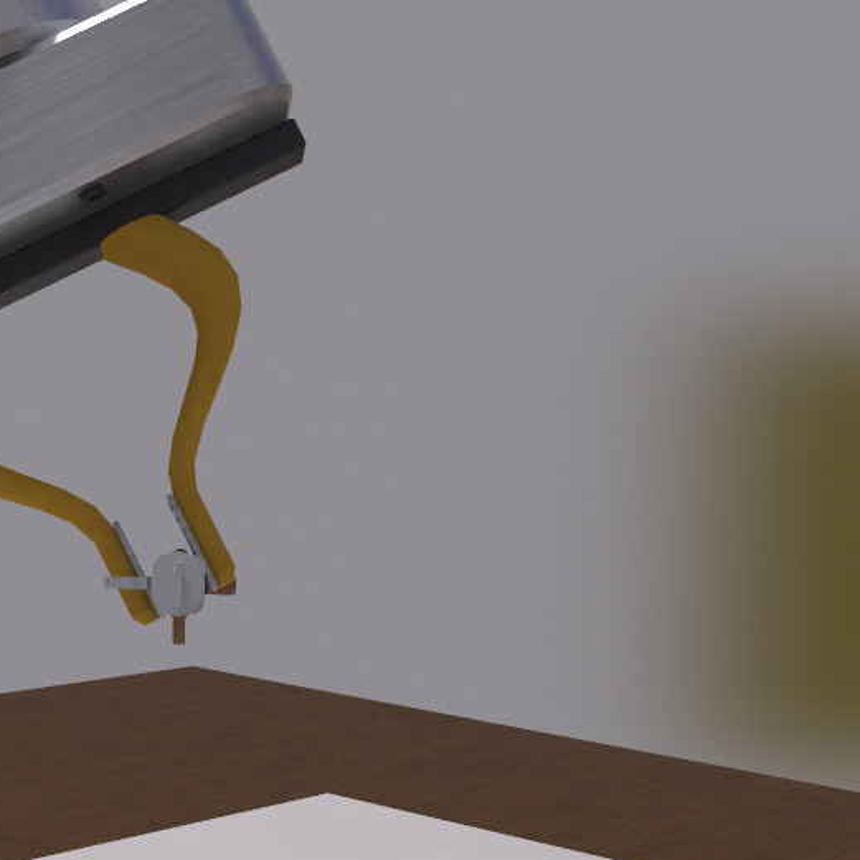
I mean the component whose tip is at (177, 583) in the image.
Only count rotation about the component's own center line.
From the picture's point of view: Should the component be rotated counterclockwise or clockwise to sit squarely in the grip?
counterclockwise
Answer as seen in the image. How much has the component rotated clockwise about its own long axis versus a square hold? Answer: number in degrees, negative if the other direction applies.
28.3
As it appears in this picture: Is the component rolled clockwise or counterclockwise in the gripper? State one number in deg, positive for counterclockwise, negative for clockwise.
-28.3
